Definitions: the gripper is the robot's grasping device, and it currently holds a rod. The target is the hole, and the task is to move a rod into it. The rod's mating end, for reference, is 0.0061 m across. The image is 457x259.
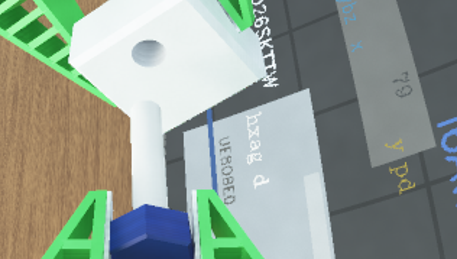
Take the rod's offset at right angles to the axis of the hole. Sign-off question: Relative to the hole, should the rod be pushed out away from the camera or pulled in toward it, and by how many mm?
In toward the camera, 1.2 mm
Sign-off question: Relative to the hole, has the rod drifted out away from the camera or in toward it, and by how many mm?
Out away from the camera, 1.2 mm
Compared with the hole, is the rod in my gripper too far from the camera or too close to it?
It's too far from the camera.
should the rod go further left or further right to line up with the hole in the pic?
further right
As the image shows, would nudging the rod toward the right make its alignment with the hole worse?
No
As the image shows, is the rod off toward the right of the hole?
No
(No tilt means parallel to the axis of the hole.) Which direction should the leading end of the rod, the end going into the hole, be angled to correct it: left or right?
right
